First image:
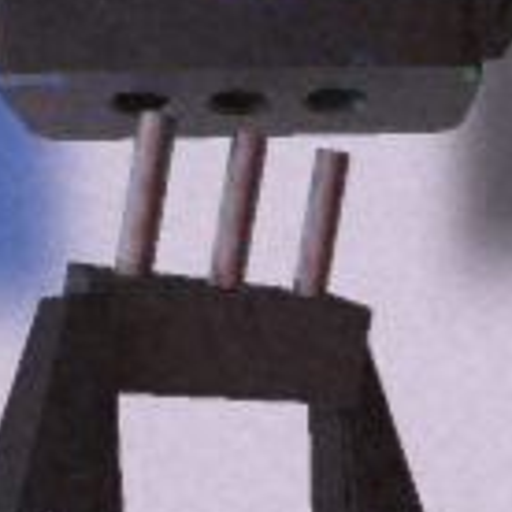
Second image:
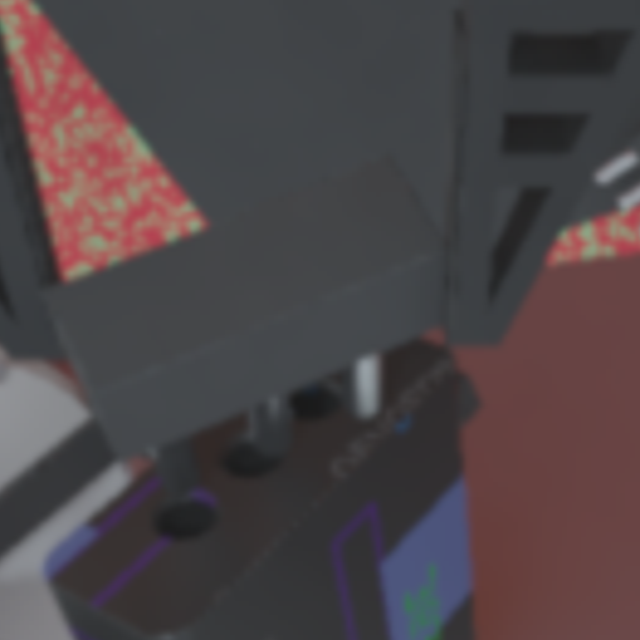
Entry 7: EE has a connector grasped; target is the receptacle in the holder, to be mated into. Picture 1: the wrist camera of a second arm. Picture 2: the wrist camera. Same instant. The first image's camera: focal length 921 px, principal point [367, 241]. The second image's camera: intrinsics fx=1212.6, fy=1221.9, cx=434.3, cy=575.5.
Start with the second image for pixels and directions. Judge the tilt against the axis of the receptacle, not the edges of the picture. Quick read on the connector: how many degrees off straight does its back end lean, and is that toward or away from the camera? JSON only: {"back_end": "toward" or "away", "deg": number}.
{"back_end": "toward", "deg": 20.0}

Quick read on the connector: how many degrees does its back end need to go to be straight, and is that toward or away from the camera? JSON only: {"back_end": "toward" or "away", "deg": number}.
{"back_end": "away", "deg": 20.0}

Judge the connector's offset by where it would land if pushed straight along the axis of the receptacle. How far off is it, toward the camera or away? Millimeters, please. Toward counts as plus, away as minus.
+1.5 mm

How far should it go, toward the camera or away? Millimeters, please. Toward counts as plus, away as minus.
-1.5 mm

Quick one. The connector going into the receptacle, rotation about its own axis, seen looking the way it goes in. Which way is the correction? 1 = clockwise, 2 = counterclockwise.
2

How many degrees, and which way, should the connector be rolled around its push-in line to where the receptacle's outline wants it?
26.9° counterclockwise.

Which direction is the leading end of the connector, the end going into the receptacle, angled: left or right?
left

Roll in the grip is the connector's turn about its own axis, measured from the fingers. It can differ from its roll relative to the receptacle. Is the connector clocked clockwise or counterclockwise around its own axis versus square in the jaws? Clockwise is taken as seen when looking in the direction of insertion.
Counterclockwise

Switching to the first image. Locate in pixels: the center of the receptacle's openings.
[239, 103]

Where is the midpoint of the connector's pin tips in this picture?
[250, 133]

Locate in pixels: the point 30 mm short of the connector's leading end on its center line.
[212, 364]

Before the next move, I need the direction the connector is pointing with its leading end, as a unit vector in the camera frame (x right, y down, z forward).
[0.17, -0.98, -0.03]

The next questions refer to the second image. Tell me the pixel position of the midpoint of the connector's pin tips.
[273, 439]

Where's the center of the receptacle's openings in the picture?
[251, 454]

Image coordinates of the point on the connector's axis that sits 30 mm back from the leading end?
[251, 286]

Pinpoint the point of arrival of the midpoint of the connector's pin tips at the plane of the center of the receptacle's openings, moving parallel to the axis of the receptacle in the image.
[277, 457]

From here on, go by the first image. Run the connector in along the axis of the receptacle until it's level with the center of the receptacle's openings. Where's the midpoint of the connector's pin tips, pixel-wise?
[250, 112]

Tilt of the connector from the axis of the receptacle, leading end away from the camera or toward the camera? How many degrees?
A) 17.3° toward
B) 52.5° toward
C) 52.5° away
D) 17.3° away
A

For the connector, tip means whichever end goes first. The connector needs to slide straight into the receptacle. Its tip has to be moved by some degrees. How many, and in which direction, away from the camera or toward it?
17.3 degrees, away from the camera.
